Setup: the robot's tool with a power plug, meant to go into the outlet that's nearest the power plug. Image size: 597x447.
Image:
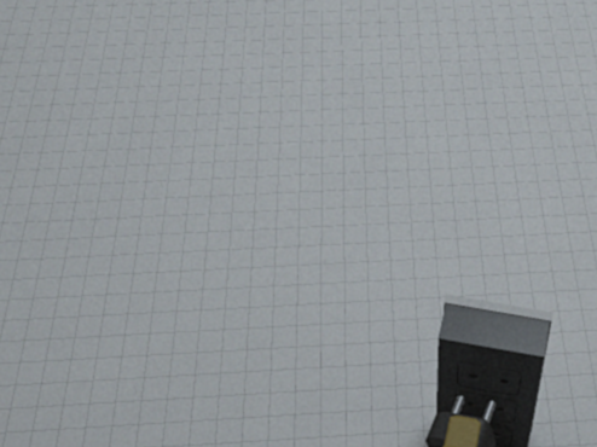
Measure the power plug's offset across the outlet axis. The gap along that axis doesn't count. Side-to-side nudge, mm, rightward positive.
4.5 mm

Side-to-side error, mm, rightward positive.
-4.5 mm

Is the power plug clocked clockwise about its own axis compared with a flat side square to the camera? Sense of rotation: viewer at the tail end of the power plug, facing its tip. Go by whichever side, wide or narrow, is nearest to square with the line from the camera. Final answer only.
No

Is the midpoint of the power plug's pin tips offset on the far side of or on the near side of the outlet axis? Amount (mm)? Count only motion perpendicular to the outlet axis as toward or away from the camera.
1.8 mm to the near side

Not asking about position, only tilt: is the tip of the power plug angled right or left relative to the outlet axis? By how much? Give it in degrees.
9° right

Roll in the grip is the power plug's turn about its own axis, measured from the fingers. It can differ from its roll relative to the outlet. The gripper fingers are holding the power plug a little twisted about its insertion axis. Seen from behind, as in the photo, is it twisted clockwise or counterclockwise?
Counterclockwise

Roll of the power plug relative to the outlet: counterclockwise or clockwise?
Counterclockwise

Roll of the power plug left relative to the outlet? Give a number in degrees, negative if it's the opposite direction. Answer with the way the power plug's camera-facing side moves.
15

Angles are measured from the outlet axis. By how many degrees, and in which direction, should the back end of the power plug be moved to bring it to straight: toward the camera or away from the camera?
6°, away from the camera

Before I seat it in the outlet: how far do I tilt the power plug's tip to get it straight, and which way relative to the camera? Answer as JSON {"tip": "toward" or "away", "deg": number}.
{"tip": "toward", "deg": 6}

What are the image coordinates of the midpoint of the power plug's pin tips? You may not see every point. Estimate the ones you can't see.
[476, 400]

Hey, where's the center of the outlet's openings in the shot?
[488, 378]

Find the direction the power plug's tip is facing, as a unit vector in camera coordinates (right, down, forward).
[0.32, -0.64, 0.70]

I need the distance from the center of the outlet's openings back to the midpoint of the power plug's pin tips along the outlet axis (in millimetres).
15.7

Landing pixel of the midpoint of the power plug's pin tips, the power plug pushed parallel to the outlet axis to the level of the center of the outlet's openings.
[481, 375]

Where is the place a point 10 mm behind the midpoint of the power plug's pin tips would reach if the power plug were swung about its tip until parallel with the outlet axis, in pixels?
[473, 415]
